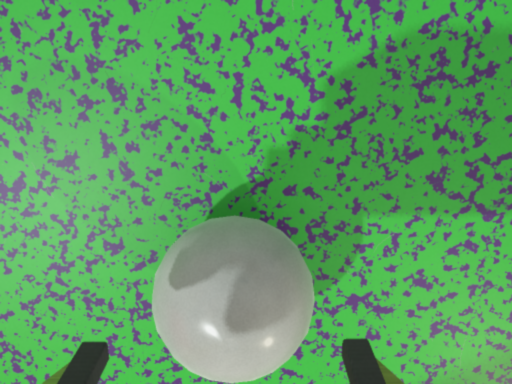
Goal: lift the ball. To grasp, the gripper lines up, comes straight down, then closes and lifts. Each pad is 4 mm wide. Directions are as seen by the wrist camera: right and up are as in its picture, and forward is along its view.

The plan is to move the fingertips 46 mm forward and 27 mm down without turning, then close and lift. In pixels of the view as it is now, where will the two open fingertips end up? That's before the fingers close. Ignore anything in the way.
(145, 375) and (319, 373)

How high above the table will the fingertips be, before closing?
49 mm

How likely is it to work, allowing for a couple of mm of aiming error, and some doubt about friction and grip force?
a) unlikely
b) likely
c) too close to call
a

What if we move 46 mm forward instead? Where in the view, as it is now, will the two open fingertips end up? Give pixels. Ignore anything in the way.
(145, 310) and (320, 308)

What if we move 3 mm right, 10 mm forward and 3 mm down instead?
(127, 349) and (344, 346)

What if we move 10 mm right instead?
(140, 350) and (373, 347)

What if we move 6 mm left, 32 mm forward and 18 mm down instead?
(120, 366) and (309, 364)

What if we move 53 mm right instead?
(278, 350) and (510, 347)

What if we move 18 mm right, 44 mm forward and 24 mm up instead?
(188, 253) and (365, 252)

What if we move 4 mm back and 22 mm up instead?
(104, 281) and (344, 278)

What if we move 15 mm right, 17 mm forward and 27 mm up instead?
(166, 257) and (373, 254)
